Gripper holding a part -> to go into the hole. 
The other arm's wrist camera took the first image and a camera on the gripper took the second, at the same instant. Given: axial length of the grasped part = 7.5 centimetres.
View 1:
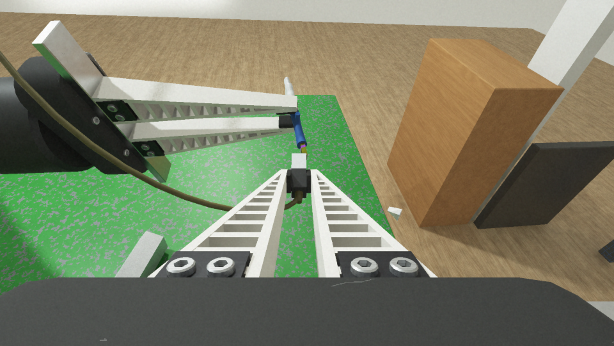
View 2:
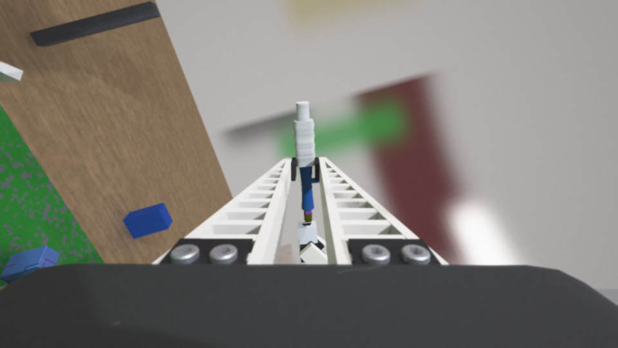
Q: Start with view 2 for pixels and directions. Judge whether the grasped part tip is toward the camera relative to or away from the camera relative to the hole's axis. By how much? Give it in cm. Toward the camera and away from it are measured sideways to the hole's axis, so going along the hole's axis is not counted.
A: away, 0.37 cm
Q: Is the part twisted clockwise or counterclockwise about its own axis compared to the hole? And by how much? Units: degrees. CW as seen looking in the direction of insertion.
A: Unclear from this view: probably between 17° clockwise and 11° counterclockwise. A closer look or another angle would help.
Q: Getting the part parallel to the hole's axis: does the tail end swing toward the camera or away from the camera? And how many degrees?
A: away, 10°
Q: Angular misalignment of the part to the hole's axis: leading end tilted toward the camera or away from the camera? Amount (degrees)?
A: away, 10°
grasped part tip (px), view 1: (305, 157)
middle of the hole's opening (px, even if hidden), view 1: (299, 159)
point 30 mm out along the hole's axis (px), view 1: (299, 124)
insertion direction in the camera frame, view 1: [0.00, 0.80, -0.61]
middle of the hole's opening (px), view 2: (306, 224)
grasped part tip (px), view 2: (308, 221)
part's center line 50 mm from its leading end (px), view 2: (304, 147)
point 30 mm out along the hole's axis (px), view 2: (303, 178)
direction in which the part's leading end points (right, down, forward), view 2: [0.05, 0.90, 0.44]
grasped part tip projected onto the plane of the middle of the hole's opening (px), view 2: (308, 221)
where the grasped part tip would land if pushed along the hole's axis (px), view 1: (305, 158)
